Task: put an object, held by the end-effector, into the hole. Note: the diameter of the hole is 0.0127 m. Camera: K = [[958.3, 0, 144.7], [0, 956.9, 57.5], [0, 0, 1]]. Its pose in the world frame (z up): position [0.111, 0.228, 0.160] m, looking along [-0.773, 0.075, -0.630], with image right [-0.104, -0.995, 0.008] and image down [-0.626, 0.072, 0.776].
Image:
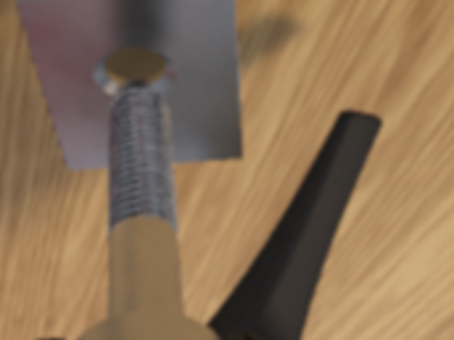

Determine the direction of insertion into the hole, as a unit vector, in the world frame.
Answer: [0.00, 0.00, -1.00]

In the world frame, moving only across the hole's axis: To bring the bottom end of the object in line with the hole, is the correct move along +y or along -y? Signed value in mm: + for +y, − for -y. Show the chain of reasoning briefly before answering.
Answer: Move right ≈ -0.7 mm, along [-0.11, -0.99, 0.00]
Move to the far side ≈ -1.7 mm, along [-0.99, 0.11, 0.00]
y: -0.7 × -0.99 + -1.7 × 0.11 = 0.5 mm
So: 0.5

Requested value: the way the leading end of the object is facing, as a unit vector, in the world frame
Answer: [-0.29, 0.05, -0.96]

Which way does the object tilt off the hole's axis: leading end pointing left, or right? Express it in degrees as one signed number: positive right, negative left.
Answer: -1

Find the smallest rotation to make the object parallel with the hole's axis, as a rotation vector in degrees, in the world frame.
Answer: [-3, -17, 0]

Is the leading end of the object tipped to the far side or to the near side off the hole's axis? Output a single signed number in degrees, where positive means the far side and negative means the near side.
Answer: 17

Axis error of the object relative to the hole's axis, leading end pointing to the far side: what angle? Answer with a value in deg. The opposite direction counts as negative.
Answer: 17

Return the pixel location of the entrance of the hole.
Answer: [135, 73]

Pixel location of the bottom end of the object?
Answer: [138, 110]

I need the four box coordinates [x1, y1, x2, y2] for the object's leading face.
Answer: [109, 87, 168, 133]

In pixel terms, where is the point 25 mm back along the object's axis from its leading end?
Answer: [141, 197]

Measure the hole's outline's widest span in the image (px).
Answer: 63

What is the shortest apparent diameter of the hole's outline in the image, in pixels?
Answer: 39

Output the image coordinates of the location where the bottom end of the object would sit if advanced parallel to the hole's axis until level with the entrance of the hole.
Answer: [138, 79]

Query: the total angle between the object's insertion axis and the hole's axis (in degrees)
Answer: 17
